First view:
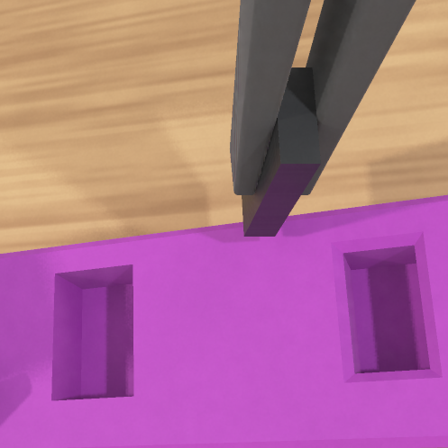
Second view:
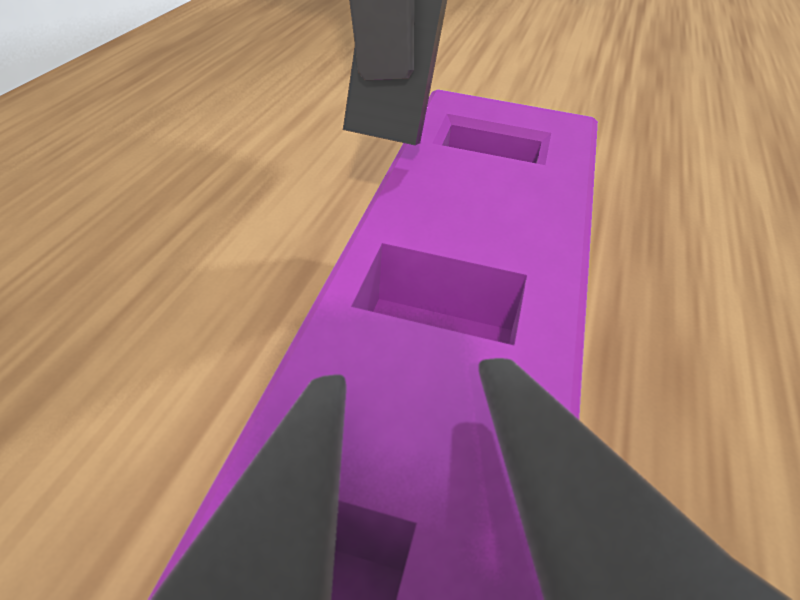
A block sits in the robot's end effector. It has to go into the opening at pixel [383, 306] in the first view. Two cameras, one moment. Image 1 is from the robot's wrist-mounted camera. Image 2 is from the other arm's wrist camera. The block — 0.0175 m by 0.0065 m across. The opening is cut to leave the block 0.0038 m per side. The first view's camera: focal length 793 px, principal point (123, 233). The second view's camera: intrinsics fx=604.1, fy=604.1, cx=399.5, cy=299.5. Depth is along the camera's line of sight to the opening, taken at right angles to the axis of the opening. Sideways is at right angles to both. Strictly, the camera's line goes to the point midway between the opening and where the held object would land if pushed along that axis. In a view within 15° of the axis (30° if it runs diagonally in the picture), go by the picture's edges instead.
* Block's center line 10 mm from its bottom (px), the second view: (389, 92)

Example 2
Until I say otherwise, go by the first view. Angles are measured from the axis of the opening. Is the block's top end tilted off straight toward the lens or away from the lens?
Toward the lens, 10 degrees.

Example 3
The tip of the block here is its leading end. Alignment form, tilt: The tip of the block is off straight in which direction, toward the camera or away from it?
The tip is off straight by 10° away from the camera.
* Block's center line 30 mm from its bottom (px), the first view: (286, 136)
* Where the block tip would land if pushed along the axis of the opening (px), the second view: (380, 161)
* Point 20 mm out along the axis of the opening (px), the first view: (374, 281)
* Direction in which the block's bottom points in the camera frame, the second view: [-0.18, 0.92, 0.36]

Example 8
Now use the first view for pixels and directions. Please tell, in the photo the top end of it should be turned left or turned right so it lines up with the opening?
left

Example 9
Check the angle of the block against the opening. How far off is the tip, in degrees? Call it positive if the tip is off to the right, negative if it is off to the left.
-20°
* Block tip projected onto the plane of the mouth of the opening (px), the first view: (263, 207)
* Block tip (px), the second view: (381, 136)
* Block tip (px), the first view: (257, 197)

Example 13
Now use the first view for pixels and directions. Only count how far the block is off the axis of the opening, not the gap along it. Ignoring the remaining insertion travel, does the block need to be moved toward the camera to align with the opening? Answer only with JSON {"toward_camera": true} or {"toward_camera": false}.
{"toward_camera": true}

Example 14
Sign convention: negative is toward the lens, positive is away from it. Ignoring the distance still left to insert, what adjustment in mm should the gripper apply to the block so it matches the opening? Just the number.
-31.1
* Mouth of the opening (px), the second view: (493, 138)
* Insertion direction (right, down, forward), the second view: [-0.07, 0.73, 0.68]
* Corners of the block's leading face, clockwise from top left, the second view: (342, 130), (350, 128), (420, 143), (415, 145)

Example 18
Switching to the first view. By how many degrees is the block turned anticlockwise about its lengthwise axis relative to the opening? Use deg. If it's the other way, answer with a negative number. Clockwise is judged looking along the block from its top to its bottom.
0
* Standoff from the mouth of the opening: 6.6 mm
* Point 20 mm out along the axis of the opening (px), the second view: (507, 62)

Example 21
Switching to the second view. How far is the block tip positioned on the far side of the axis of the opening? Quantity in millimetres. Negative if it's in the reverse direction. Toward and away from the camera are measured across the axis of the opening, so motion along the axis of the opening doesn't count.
-18.4

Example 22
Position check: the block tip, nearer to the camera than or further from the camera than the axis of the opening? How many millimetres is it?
Nearer, 18.4 mm
